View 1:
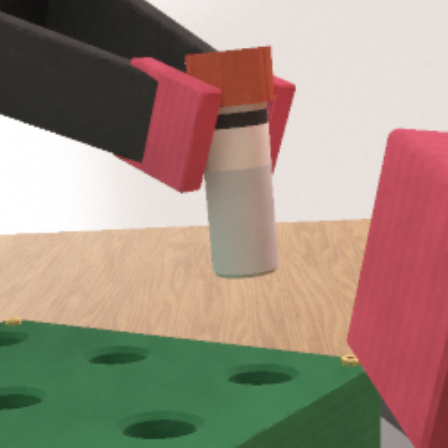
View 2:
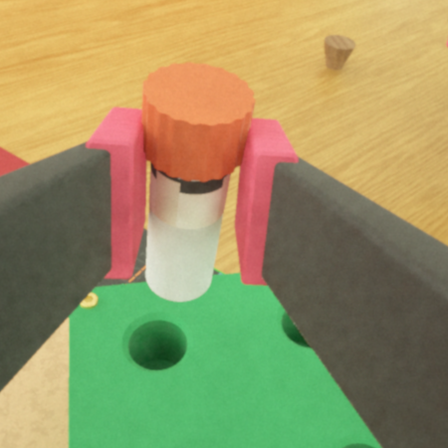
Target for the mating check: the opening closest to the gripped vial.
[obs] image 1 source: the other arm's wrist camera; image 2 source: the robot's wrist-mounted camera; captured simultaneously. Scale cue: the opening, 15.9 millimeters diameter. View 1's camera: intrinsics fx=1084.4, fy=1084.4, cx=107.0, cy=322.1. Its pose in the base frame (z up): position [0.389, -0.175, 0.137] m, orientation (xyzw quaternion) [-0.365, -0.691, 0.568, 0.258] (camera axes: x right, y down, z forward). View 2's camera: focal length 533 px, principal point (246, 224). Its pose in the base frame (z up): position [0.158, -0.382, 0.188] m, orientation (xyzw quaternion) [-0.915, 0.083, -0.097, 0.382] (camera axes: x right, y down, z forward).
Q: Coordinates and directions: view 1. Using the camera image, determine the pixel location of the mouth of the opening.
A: (259, 373)

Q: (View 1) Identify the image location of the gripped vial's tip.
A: (245, 272)

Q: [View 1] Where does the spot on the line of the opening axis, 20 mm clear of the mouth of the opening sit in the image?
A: (257, 293)

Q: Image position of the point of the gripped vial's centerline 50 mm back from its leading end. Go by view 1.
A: (228, 53)

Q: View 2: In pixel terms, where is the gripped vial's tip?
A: (178, 277)

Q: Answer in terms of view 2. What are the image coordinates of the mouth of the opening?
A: (158, 341)

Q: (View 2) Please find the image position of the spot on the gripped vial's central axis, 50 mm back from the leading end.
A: (199, 95)

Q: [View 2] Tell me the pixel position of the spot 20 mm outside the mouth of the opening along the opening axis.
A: (158, 294)

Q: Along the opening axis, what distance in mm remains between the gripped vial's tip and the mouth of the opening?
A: 25.9 mm

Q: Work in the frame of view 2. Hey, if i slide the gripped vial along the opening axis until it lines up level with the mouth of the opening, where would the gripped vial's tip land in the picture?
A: (176, 339)

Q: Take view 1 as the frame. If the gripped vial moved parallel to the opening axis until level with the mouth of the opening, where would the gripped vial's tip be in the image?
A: (249, 378)

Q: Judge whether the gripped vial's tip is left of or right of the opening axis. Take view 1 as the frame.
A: Left

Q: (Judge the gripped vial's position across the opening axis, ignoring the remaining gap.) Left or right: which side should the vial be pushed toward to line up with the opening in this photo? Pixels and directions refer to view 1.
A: right

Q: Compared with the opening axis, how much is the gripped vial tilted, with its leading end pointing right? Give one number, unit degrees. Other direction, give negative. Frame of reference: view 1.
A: 3

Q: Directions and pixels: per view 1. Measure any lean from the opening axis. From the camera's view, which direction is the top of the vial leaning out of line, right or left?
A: Left

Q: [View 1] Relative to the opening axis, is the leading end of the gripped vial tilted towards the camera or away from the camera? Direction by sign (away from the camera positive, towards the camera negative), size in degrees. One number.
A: 1

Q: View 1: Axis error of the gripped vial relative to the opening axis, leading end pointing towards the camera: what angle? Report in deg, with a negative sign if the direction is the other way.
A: -1

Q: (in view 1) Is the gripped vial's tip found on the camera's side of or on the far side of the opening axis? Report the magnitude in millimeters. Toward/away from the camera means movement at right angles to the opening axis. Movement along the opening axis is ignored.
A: Camera's side, 4.1 mm

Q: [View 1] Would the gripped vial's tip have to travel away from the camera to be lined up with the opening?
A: Yes

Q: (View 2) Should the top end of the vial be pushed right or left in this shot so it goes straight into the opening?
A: Left.
